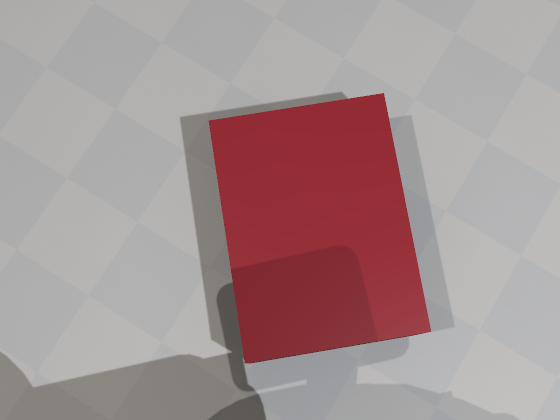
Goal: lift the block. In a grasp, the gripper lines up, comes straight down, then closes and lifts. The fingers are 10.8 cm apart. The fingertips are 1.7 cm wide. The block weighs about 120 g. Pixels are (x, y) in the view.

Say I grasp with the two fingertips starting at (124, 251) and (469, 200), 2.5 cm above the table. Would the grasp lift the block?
Yes.
